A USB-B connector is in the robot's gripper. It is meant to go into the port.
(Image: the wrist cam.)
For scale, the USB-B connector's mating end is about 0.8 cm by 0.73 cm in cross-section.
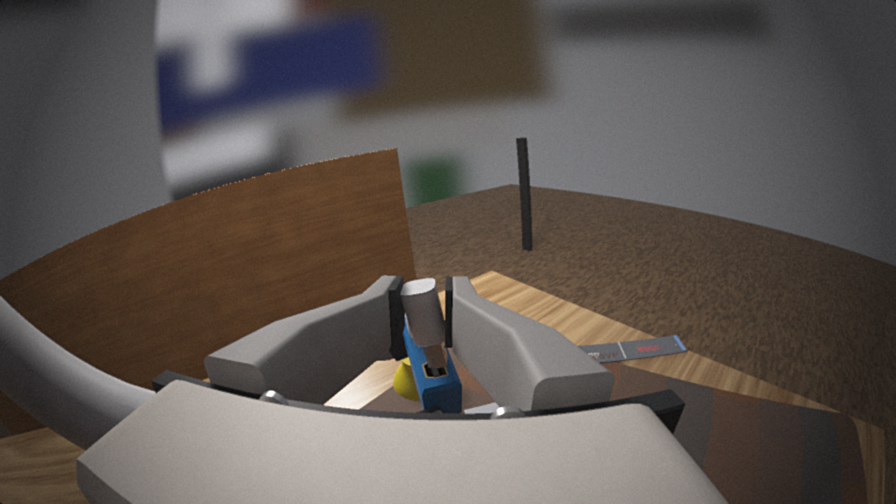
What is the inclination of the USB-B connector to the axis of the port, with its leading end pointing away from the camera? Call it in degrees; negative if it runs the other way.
-16
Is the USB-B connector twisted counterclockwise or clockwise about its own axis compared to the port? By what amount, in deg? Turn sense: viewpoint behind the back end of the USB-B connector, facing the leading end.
16 degrees clockwise
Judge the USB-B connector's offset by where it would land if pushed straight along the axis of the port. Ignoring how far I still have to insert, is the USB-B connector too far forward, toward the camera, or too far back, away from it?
It's too far forward.
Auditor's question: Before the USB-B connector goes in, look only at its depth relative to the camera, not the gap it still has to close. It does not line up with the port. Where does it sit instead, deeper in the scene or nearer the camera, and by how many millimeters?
Nearer the camera, 0.9 mm
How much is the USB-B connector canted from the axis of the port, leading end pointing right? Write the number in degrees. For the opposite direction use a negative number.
8
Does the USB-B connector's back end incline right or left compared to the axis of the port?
Left
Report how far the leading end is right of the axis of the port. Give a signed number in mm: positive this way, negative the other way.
1.7
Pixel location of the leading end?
(438, 362)
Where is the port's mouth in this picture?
(434, 368)
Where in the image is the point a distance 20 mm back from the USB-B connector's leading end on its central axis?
(426, 319)
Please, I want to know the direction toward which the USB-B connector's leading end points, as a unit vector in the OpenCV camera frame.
[0.20, 0.93, 0.29]
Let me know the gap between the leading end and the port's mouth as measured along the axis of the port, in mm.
5.2
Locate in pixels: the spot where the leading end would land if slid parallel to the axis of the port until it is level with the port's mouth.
(439, 369)
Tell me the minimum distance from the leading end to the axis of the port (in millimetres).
1.9
